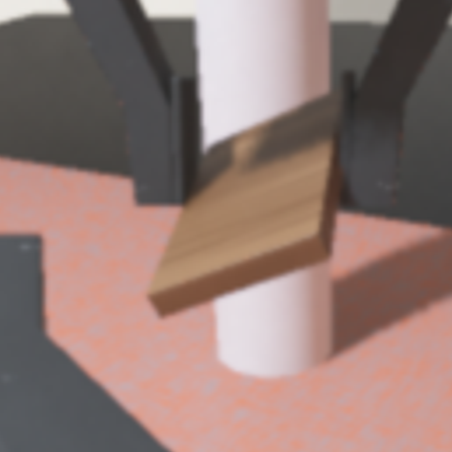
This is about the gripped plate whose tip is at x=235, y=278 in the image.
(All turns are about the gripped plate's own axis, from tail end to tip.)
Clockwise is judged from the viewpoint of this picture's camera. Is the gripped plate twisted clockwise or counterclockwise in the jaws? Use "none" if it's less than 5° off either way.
counterclockwise
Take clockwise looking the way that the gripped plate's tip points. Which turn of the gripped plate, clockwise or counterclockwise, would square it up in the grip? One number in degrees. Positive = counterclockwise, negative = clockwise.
+22
